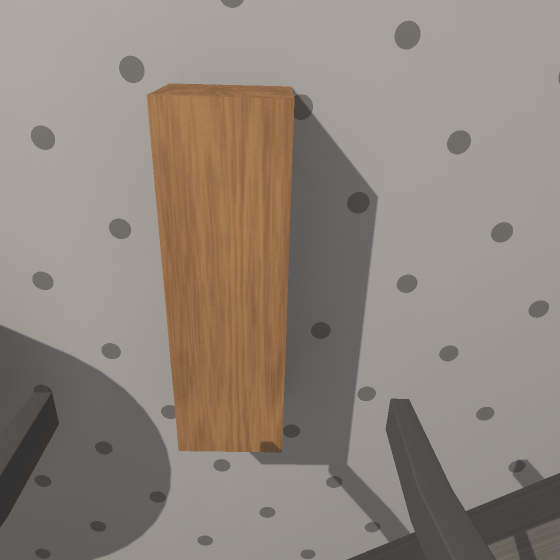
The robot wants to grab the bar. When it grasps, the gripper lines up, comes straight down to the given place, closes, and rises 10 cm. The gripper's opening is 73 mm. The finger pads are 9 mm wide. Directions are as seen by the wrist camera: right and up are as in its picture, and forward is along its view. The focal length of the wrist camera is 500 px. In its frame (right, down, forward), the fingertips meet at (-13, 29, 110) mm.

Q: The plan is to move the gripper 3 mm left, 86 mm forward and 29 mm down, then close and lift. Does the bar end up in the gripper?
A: No.

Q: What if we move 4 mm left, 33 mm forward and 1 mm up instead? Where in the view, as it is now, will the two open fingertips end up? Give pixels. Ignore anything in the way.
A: (93, 376) and (349, 381)
